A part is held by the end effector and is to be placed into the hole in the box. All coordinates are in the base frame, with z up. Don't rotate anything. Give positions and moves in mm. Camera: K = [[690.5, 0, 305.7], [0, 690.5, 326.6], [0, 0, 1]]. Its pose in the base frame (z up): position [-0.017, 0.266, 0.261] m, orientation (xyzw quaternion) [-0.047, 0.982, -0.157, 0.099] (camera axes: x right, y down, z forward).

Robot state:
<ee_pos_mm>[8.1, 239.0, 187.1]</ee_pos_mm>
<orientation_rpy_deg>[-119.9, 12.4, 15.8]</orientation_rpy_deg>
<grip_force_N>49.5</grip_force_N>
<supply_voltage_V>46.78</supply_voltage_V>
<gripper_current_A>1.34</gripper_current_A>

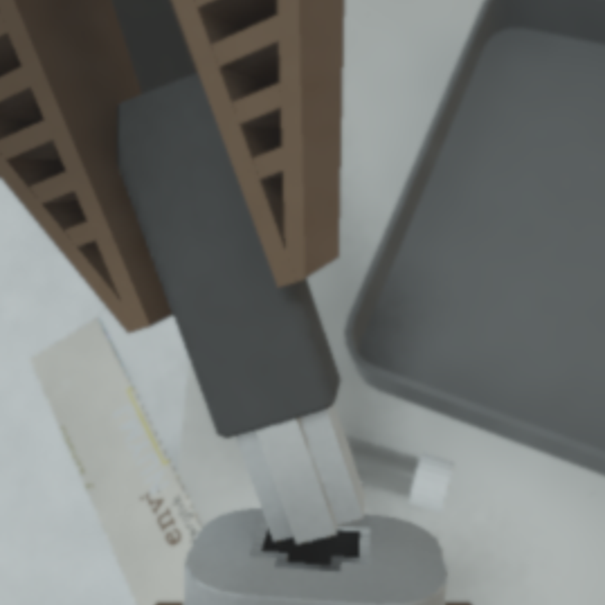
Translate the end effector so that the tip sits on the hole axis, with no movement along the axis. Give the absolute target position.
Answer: [8.8, 240.0, 188.9]
